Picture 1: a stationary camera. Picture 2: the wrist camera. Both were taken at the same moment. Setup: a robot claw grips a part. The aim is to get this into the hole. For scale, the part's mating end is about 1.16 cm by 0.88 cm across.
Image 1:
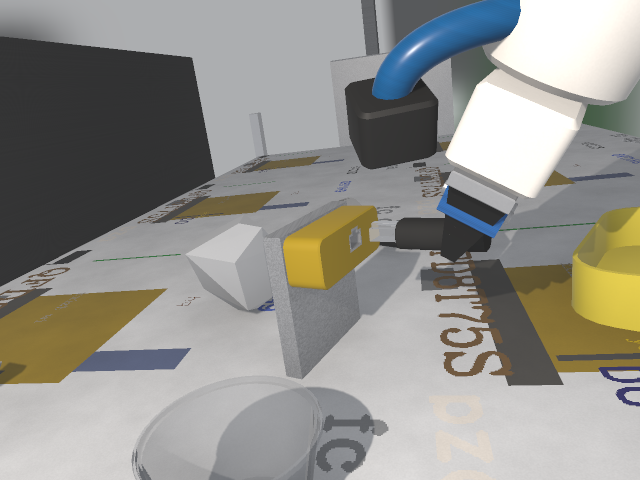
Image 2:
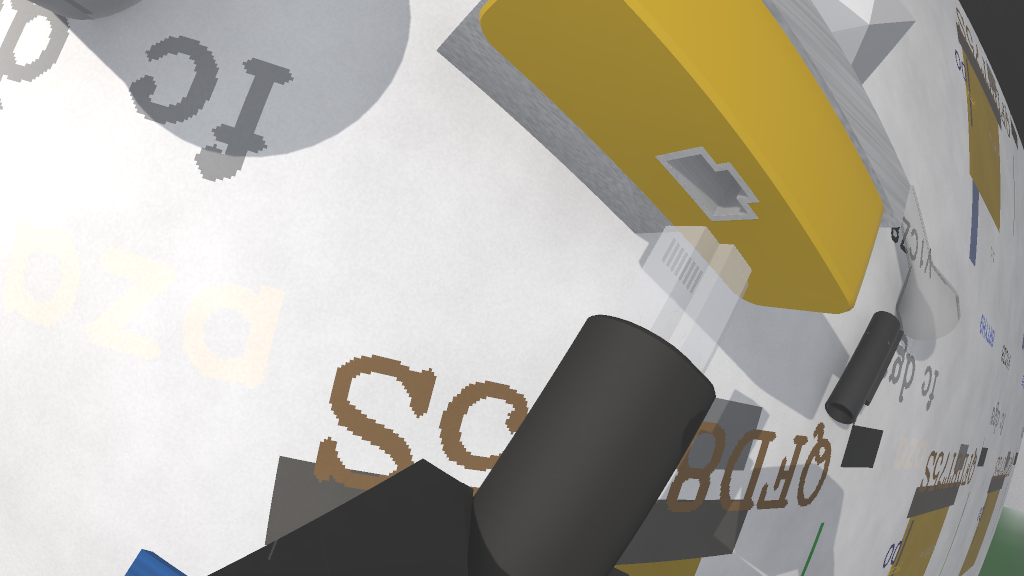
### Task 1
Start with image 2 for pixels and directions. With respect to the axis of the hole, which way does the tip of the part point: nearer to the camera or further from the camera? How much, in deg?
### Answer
0.0°

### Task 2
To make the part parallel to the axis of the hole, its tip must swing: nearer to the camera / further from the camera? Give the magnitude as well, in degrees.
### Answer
0.0°

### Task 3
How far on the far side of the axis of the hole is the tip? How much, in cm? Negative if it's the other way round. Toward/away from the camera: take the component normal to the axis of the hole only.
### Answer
-0.1

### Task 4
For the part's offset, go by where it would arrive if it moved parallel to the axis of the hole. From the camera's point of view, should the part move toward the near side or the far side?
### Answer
Toward the far side.

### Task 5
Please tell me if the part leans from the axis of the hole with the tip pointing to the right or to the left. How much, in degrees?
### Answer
0.0°

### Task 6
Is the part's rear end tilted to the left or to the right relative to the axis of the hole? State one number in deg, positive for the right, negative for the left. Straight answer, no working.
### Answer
0.0
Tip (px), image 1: (373, 232)
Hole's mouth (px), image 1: (355, 240)
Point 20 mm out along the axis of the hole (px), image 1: (391, 241)
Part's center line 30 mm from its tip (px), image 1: (430, 233)
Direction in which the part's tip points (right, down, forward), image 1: [-0.87, -0.03, 0.50]
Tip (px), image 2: (709, 253)
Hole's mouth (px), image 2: (707, 186)
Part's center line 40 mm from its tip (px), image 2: (541, 538)
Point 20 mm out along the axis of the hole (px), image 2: (641, 308)
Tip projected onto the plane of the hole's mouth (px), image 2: (737, 197)
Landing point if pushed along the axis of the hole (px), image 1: (356, 231)
